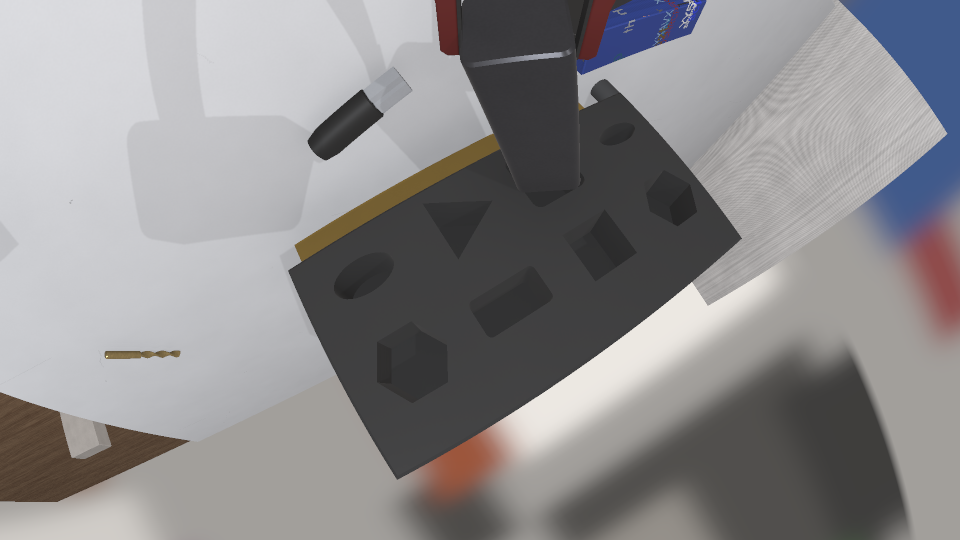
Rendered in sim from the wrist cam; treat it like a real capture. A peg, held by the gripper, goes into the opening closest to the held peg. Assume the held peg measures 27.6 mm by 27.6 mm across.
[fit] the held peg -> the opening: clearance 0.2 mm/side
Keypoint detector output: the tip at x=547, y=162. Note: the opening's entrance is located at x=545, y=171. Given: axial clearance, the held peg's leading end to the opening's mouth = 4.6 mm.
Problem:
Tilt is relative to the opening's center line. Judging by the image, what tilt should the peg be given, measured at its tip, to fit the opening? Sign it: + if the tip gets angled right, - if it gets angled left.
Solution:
-11°
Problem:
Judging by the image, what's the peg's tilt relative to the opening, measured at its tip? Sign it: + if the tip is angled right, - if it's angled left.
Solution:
11°
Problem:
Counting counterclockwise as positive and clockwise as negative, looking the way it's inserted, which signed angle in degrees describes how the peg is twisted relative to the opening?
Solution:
-33°
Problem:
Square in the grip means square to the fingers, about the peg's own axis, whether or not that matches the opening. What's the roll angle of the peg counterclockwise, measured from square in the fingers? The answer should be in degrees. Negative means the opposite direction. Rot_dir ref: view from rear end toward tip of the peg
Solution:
0
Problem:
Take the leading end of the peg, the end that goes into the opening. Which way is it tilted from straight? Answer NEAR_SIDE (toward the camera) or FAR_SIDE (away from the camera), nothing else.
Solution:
FAR_SIDE
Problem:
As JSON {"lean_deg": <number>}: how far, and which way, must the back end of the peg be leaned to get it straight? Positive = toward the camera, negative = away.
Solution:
{"lean_deg": -11}
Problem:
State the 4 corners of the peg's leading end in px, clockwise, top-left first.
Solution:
x=517, y=139, x=573, y=135, x=578, y=188, x=519, y=191
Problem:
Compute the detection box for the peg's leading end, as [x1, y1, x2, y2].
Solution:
[517, 135, 578, 191]
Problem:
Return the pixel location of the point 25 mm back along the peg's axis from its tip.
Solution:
x=541, y=135
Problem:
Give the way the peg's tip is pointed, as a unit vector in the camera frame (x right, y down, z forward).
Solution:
[0.24, 0.16, 0.96]
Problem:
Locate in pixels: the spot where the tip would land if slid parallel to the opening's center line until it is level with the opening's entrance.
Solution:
x=545, y=168
